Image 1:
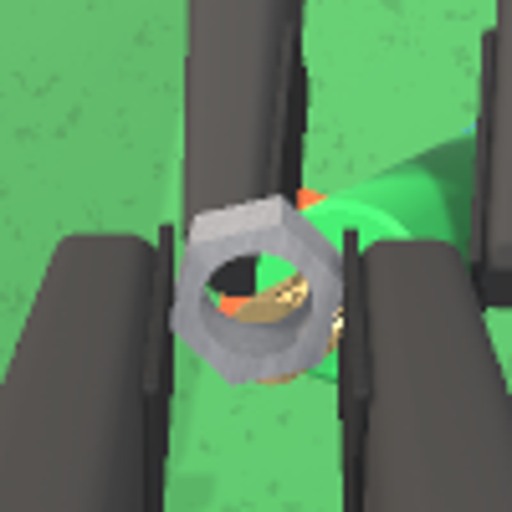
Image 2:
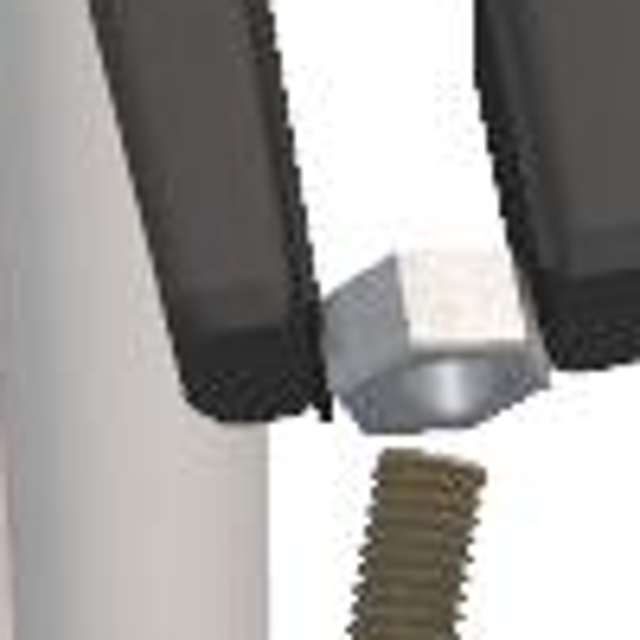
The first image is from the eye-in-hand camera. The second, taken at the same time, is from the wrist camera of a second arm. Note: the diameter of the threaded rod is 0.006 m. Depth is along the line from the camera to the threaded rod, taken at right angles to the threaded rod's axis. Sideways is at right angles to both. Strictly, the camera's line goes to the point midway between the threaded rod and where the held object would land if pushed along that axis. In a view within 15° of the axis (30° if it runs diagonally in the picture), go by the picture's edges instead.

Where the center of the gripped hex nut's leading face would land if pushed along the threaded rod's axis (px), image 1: [269, 266]

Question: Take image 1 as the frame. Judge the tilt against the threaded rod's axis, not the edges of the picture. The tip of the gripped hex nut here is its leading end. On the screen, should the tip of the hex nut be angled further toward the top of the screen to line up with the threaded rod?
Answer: No
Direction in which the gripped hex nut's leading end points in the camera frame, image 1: [0.01, -0.33, 0.94]
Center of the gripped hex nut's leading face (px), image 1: [257, 273]
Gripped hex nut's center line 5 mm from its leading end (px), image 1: [256, 305]
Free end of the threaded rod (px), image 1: [267, 341]
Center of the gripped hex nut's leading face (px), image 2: [442, 393]
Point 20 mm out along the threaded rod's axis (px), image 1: [154, 414]

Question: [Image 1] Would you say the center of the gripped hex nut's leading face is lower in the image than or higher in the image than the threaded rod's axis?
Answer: Higher

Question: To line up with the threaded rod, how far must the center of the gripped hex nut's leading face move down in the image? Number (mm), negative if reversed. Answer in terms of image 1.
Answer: 4
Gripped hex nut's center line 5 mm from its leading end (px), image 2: [426, 299]
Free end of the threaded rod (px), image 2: [432, 462]
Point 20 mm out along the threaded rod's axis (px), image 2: [497, 69]
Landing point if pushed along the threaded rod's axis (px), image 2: [434, 442]

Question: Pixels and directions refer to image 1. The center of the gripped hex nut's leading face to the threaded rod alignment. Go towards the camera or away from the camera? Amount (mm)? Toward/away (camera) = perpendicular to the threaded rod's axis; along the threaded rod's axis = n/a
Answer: 3 mm away

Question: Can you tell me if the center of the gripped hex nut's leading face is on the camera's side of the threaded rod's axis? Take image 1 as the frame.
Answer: Yes

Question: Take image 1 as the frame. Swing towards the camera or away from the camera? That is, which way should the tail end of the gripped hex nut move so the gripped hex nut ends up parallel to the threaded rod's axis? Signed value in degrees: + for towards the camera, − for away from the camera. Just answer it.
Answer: -8.6

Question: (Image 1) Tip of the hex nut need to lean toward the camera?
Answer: Yes
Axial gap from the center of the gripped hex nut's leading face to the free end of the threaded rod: 2 mm

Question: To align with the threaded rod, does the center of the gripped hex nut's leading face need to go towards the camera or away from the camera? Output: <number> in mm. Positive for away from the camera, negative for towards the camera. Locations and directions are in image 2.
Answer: 5

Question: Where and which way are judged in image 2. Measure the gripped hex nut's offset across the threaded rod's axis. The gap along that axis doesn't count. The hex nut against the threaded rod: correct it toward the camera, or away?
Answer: away

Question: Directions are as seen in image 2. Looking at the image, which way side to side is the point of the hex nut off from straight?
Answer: Right

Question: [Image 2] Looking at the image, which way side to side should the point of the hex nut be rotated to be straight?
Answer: Left
